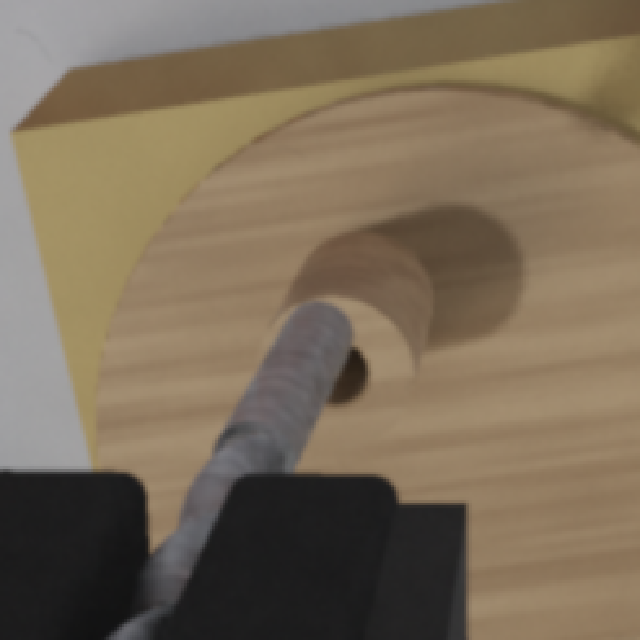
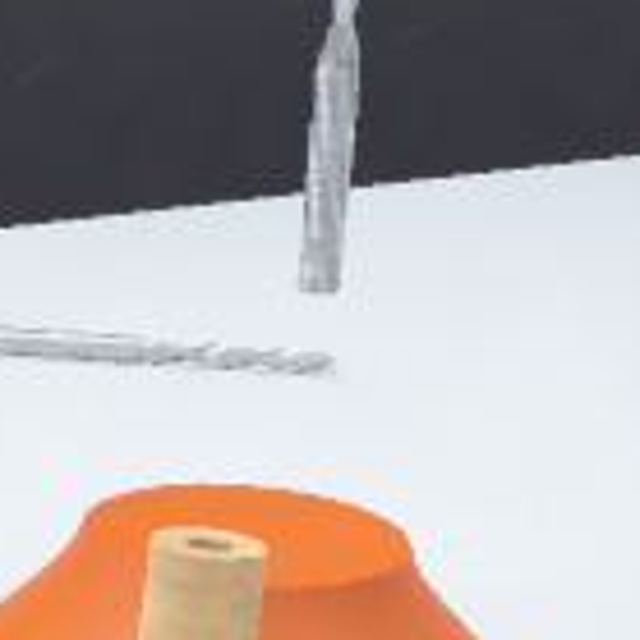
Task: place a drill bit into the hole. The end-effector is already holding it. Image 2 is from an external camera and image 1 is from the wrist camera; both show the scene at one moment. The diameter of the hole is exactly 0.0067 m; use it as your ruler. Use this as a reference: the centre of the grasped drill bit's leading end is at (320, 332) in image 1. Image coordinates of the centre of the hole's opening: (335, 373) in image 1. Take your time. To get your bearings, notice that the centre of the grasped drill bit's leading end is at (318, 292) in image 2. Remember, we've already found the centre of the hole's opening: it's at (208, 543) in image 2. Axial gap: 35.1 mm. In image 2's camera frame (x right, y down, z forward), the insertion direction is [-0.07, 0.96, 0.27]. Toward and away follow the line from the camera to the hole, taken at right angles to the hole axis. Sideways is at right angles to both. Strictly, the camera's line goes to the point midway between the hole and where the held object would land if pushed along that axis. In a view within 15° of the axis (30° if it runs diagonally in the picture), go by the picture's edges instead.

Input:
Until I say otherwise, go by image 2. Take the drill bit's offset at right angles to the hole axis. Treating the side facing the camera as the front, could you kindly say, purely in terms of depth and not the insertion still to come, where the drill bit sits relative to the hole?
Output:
Behind it
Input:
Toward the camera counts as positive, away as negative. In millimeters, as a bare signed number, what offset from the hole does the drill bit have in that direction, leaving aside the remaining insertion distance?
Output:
-9.7
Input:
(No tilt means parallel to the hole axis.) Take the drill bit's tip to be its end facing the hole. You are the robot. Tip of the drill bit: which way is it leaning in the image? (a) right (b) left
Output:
a
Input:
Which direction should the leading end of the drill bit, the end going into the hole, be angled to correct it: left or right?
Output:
left
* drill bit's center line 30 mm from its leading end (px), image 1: (258, 451)
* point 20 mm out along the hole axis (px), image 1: (311, 435)
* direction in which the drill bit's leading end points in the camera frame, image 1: [0.02, -0.34, 0.94]
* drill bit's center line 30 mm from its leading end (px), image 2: (337, 77)
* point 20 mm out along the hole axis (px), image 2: (225, 403)
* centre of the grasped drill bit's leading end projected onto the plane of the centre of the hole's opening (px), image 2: (287, 535)
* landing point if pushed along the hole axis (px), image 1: (361, 238)
